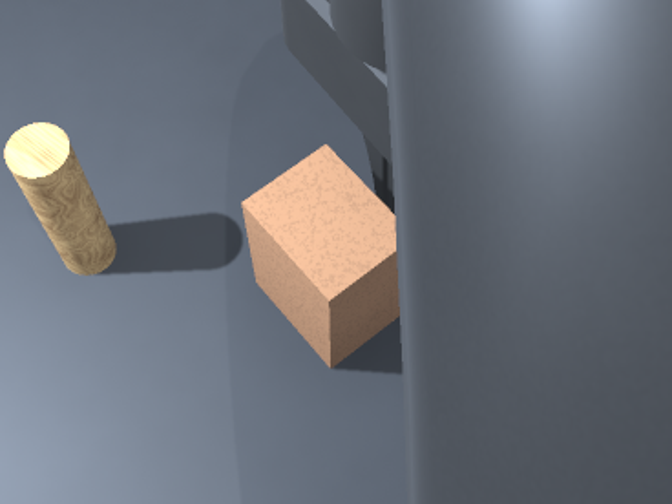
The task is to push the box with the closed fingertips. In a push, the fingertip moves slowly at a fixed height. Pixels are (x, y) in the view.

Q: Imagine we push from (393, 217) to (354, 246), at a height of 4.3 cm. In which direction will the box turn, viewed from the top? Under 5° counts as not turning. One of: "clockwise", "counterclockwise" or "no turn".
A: no turn
